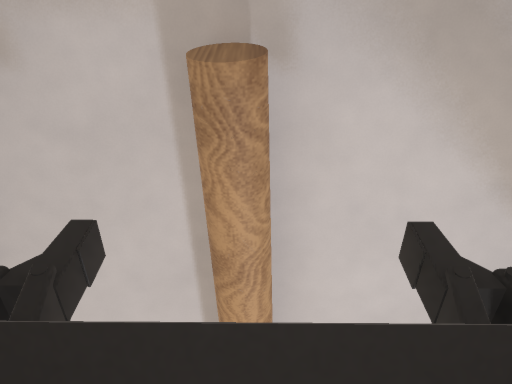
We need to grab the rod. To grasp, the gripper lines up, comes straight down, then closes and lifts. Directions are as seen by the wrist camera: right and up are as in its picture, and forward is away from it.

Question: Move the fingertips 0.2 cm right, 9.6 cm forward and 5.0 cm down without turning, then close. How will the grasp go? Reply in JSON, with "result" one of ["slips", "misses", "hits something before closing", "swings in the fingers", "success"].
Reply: {"result": "success"}
